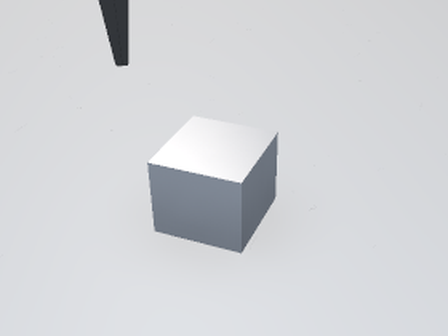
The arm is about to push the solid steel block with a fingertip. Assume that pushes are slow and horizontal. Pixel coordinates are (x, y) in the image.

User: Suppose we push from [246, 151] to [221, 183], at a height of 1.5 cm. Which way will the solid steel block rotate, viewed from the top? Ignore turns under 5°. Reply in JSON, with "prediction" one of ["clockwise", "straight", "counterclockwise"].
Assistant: {"prediction": "straight"}
